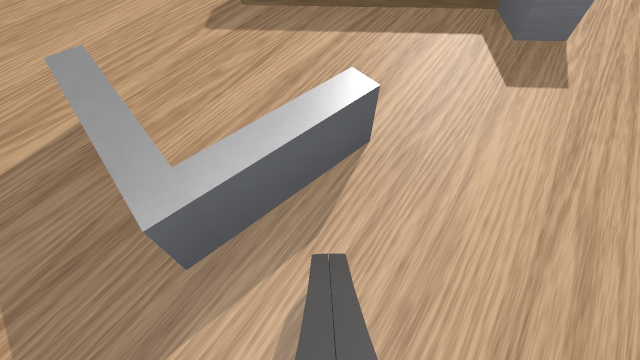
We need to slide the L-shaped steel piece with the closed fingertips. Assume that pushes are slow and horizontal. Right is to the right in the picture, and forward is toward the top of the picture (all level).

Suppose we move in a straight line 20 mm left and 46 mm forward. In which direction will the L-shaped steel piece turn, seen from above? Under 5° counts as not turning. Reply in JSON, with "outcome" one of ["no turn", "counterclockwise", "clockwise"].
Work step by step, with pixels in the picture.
The push goes from (328, 261) to (277, 154).
In the picture, it goes mostly up.
The center of mass is at (196, 147). Projected to the push's height, it's at (203, 161).
The push's line passes right of the center of mass.
Pushing up, right of the center of mass, turns it counterclockwise.
Answer: {"outcome": "counterclockwise"}
